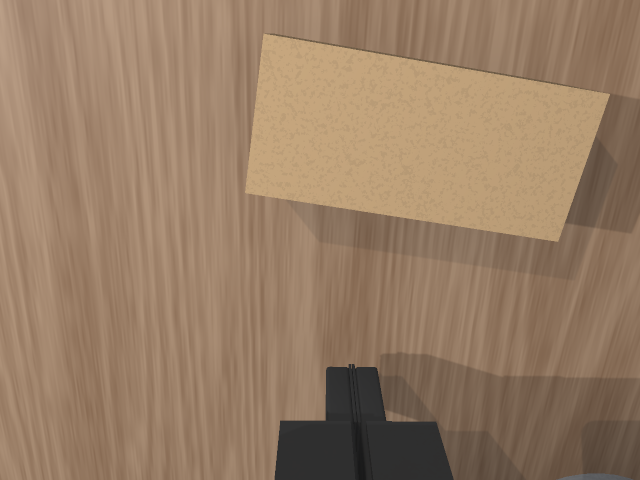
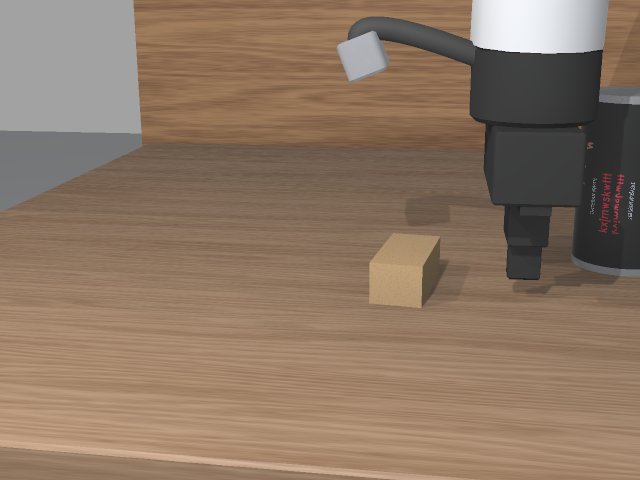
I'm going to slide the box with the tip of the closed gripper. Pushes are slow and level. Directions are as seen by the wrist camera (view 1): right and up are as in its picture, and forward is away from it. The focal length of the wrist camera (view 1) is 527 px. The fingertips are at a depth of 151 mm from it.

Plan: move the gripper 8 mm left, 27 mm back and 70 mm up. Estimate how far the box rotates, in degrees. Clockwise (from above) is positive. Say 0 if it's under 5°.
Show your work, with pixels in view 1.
The push goes from (350, 393) to (323, 127).
In view 1, it goes mostly up.
The center of mass is at (411, 134).
The push's line passes left of the center of mass.
Pushing up, left of the center of mass, turns it clockwise.
Answer: 34

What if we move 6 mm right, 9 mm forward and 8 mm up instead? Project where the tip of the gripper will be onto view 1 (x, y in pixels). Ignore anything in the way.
(368, 358)
